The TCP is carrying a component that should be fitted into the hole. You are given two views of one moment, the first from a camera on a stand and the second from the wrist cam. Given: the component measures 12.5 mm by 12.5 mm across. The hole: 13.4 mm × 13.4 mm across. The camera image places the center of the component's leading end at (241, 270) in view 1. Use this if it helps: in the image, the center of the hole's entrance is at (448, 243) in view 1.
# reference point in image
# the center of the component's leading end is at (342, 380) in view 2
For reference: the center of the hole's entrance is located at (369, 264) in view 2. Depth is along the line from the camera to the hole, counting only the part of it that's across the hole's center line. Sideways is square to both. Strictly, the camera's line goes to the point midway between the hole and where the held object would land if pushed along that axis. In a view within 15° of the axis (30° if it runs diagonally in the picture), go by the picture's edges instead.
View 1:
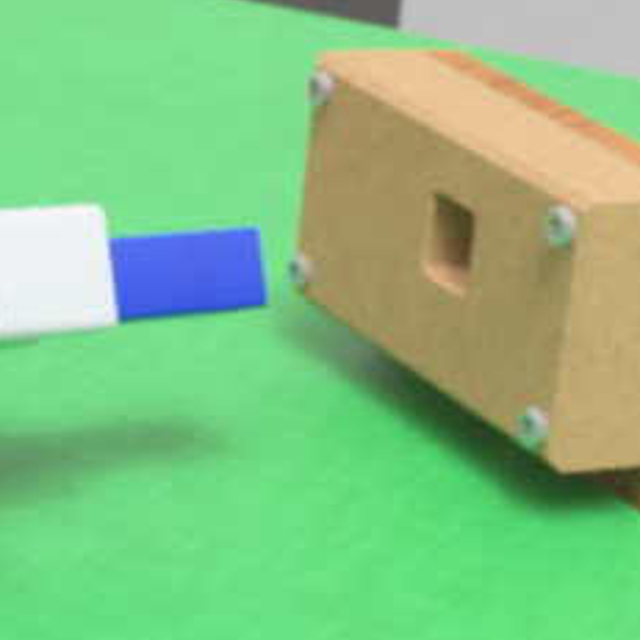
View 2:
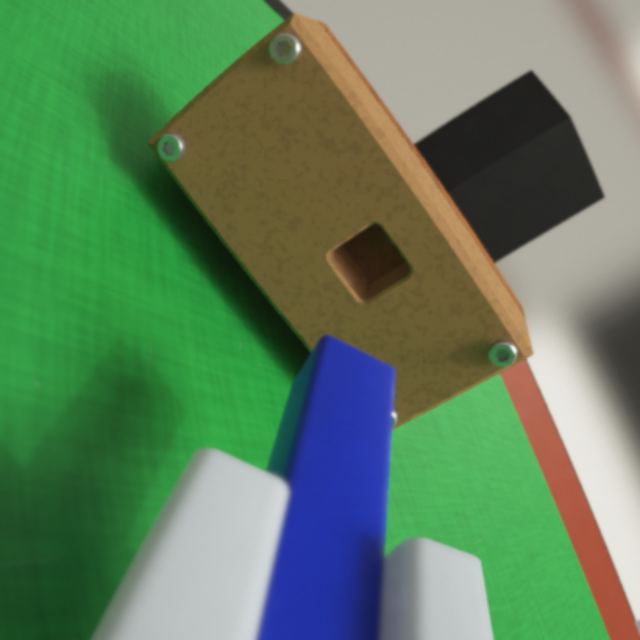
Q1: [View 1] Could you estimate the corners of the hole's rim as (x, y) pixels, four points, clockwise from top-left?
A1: (433, 191), (474, 215), (464, 295), (423, 269)

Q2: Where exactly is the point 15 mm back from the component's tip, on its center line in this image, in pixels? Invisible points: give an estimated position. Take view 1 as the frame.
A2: (159, 277)

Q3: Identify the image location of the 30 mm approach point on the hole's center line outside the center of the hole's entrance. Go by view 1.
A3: (284, 249)

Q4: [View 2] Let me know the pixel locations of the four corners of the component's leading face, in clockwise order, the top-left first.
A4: (323, 332), (398, 370), (358, 424), (288, 390)

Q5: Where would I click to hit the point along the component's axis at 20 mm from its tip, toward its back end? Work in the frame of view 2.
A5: (324, 476)

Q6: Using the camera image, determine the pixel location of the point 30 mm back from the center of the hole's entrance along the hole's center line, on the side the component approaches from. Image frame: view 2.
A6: (342, 324)

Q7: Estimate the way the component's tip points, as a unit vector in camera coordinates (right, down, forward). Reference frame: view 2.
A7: [0.02, -0.52, 0.85]

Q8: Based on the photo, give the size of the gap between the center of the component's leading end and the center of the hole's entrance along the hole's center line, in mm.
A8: 39.7

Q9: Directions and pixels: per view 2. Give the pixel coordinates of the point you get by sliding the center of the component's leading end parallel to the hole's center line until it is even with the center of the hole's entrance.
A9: (376, 285)

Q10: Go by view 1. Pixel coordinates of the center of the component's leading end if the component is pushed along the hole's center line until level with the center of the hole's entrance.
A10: (462, 260)

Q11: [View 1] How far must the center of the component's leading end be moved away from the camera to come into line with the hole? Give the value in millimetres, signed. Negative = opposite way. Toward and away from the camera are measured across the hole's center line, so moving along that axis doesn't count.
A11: 4.0

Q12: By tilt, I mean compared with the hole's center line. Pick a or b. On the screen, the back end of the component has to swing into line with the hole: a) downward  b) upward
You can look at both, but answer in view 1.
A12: b

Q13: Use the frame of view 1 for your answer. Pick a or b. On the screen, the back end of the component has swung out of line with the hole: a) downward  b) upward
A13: a

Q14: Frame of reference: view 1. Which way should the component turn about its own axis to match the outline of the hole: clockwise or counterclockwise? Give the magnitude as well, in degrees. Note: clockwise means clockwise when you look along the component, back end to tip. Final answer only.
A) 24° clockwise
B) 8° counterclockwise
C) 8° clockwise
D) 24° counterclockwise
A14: A

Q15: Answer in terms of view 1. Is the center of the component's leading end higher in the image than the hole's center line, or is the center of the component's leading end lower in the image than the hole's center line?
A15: lower

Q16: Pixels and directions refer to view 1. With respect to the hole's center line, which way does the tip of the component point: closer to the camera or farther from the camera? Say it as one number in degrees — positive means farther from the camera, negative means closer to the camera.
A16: 6

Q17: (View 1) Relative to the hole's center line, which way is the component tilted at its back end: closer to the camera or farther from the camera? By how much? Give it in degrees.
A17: 6° closer

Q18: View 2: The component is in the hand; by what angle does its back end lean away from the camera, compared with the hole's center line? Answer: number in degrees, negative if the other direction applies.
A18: 3
